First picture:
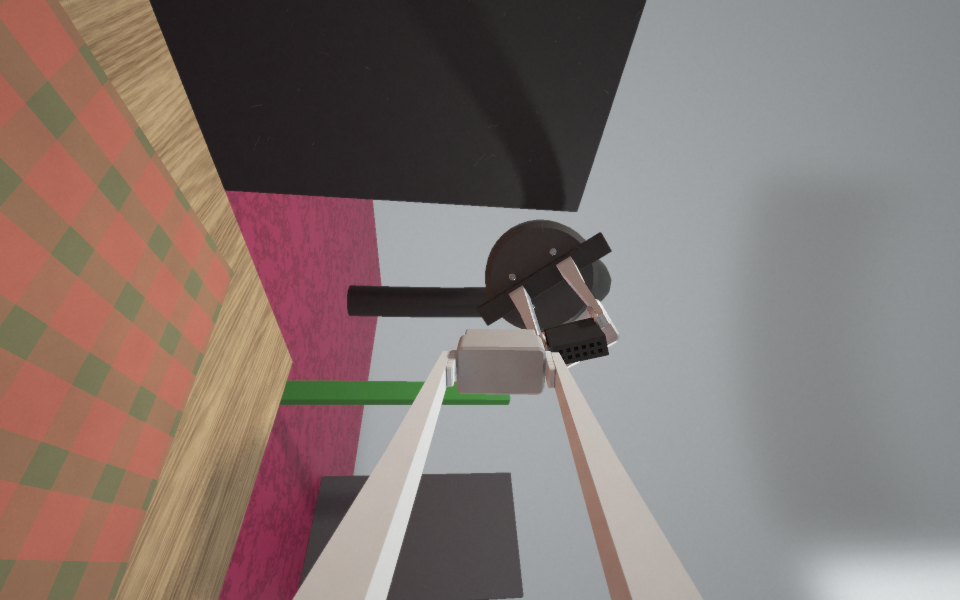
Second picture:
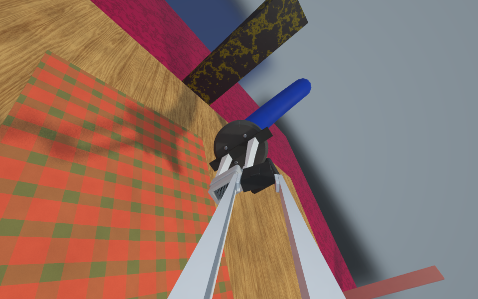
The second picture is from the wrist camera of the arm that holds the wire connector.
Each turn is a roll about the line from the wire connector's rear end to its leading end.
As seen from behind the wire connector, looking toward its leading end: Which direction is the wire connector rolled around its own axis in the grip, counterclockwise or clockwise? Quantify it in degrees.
counterclockwise, 18.6°
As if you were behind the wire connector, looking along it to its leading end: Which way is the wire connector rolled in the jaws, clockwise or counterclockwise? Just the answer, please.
counterclockwise
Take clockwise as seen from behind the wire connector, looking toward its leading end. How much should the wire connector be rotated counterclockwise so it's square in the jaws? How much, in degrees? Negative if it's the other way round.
-18.6
